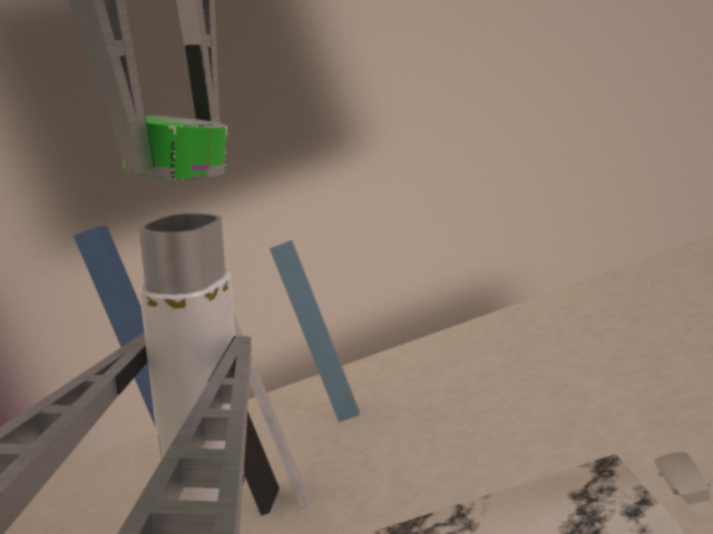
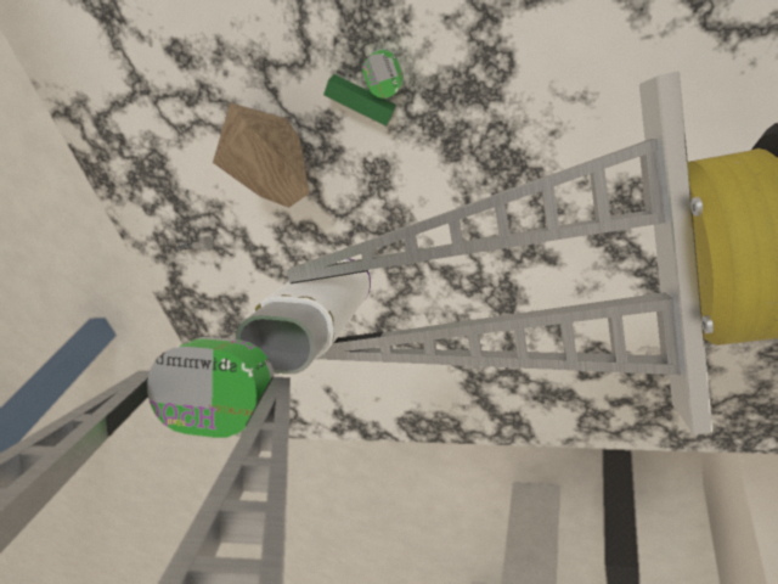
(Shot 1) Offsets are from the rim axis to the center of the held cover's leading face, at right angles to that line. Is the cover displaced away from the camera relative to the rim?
Yes
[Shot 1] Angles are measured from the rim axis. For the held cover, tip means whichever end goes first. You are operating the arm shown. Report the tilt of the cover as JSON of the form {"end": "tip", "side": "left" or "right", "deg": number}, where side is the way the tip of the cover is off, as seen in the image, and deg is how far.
{"end": "tip", "side": "left", "deg": 7}
